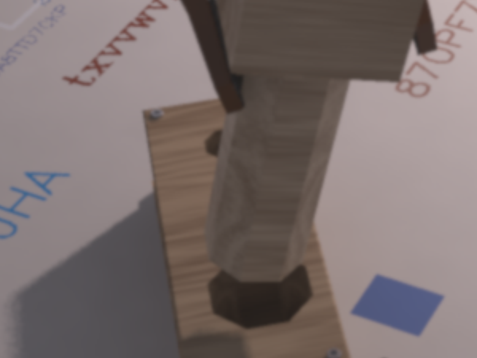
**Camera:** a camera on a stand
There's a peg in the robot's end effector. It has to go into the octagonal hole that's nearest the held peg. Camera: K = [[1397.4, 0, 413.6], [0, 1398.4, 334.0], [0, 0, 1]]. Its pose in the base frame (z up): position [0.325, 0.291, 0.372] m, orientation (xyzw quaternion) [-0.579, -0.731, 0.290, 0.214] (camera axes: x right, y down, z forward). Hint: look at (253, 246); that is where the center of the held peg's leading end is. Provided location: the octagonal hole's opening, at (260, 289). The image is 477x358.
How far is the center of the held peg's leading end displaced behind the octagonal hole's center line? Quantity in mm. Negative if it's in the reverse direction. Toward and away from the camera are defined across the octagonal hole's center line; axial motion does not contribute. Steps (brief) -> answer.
Lower end at (253, 246), octagonal hole at (260, 289)
Gap along the axis ≈ 21.4 mm
Pushed straight in, it lands at (260, 290)
Its miss has a component of 1.1 px toward the viewer
Scale that way ≈ 2.05 px/mm
Offset = 1.1 / 2.05 = 0.5 mm
Answer: -0.5

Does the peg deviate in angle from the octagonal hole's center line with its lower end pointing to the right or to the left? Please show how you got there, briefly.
Lower end at (253, 246)
50 mm back along its center line: (278, 134)
If it were straight, that would be at (236, 130)
The difference has a component of 41.4 px to the right
At about 3.23 px/mm, that's 41.4 / 3.23 = 12.8 mm
Its tail end leans asin(12.8 / 50) = 15° that way, so its lower end points to the left
Answer: left

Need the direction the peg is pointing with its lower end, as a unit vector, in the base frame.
[0.06, -0.25, -0.97]

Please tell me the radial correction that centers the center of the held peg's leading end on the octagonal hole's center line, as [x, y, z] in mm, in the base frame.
[-0.5, -0.2, 0.0]

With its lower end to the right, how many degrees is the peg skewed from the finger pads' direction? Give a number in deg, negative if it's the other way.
-25
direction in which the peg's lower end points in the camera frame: [-0.24, 0.65, 0.72]
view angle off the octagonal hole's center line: 45°
